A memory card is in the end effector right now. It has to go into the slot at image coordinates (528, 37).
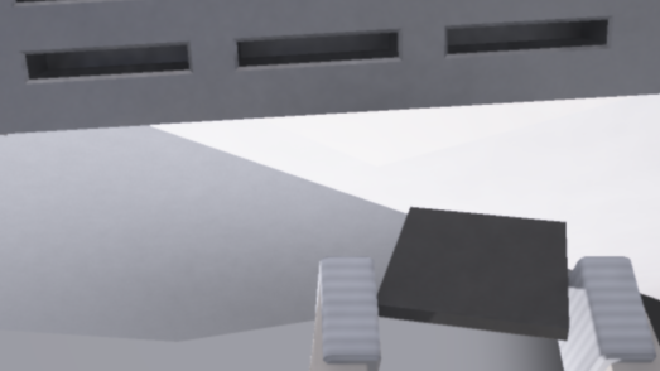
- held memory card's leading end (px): [486, 219]
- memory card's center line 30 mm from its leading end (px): [469, 314]
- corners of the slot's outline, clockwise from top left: [448, 29], [609, 19], [607, 45], [448, 54]
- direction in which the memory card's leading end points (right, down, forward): [0.26, -0.44, 0.86]
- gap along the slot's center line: 12.6 mm
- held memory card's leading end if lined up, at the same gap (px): [552, 45]
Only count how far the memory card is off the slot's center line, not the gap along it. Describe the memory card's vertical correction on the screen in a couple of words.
Move it up
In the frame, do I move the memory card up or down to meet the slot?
up
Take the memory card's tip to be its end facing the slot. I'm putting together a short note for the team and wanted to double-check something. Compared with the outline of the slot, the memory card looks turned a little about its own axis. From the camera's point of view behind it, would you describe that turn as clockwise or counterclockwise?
Clockwise
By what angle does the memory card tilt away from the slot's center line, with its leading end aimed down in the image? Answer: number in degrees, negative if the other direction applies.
-7
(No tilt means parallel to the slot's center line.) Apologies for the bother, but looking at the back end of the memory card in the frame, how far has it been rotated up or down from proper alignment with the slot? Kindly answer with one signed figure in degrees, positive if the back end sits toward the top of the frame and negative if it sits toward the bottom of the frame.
-7°
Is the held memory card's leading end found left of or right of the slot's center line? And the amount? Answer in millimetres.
left, 7.8 mm
